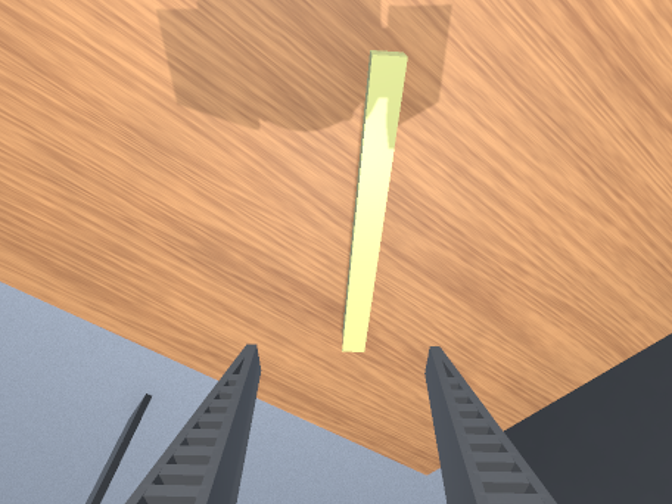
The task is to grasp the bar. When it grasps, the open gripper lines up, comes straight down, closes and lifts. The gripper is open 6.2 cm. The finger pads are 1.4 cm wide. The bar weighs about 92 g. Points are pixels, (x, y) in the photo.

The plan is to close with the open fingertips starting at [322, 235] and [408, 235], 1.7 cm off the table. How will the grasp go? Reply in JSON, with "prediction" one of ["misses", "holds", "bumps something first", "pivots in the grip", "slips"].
{"prediction": "holds"}
